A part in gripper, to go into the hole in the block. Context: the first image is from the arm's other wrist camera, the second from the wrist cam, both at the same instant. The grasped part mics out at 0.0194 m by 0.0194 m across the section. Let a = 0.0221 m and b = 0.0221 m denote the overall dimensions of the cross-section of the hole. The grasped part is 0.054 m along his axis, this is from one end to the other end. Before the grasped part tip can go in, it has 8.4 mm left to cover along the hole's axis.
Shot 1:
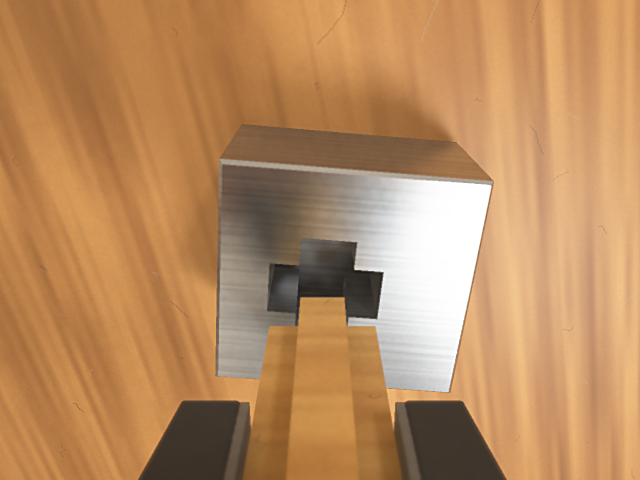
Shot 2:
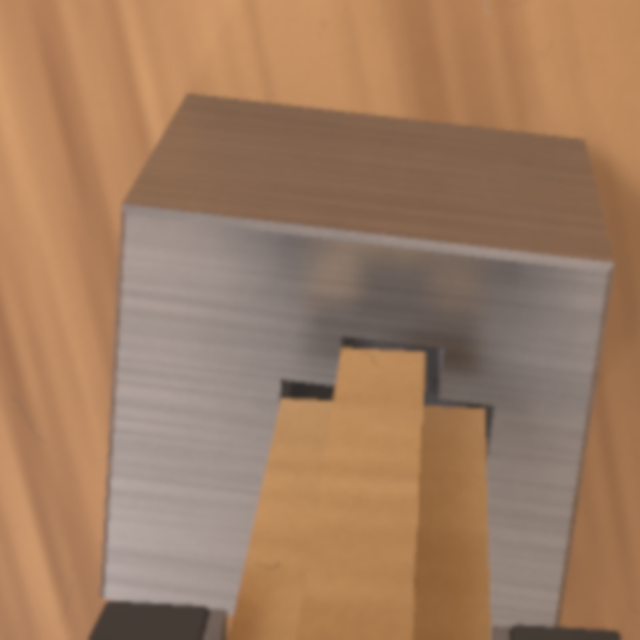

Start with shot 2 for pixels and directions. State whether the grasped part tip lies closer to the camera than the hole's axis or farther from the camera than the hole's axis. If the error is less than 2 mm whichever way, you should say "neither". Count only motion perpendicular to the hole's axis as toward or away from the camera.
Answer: closer

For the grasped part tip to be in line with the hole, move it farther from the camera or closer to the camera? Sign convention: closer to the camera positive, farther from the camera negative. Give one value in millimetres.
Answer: -6.2

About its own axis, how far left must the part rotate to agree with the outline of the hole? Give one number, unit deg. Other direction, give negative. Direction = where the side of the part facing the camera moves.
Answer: -5

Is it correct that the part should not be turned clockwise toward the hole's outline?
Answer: No

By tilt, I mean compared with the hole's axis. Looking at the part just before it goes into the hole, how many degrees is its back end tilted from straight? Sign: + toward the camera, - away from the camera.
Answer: -2°

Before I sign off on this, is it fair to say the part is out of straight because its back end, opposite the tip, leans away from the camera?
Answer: Yes
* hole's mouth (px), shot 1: [324, 291]
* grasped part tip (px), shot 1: [322, 342]
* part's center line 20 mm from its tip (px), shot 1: [322, 412]
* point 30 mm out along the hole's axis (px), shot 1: [325, 389]
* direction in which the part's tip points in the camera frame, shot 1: [0.00, -0.34, 0.94]
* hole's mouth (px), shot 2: [382, 437]
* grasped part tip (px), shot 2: [382, 435]
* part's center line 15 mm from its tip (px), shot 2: [371, 552]
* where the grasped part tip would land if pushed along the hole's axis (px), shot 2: [387, 384]
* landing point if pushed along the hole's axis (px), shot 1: [322, 319]
